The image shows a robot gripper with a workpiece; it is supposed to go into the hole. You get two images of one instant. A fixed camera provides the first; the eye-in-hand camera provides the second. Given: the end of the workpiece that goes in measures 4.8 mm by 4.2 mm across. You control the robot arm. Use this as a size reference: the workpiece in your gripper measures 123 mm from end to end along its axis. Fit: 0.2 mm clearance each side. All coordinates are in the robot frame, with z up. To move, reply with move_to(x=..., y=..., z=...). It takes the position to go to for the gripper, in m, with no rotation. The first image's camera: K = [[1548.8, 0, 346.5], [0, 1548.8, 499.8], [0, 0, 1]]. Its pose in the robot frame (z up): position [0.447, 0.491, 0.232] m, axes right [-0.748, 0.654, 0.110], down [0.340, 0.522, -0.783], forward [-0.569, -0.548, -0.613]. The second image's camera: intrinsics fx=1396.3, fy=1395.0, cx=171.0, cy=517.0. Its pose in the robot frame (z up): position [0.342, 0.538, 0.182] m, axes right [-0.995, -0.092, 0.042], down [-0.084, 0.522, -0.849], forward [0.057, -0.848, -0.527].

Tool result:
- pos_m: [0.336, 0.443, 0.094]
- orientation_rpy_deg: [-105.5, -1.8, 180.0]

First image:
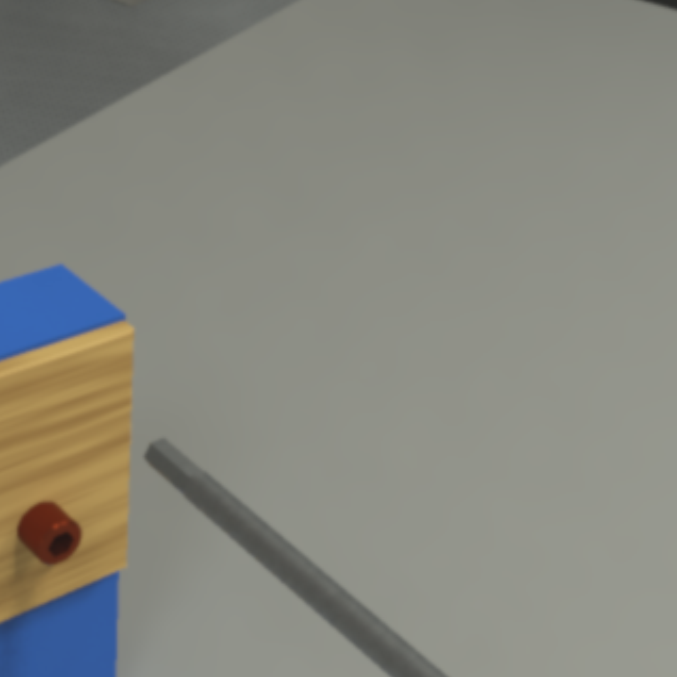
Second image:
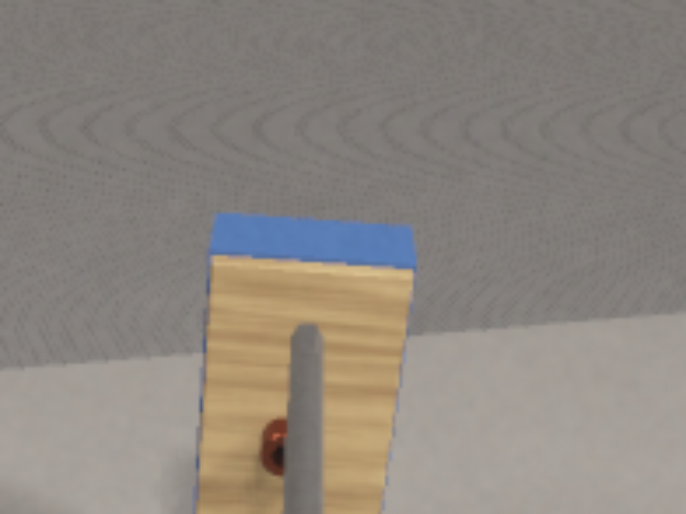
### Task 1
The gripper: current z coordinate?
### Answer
0.094
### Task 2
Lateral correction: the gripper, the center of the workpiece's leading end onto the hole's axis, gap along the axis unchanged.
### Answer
move_to(x=0.337, y=0.443, z=0.060)
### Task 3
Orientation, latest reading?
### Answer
[-105.5, -1.8, 180.0]
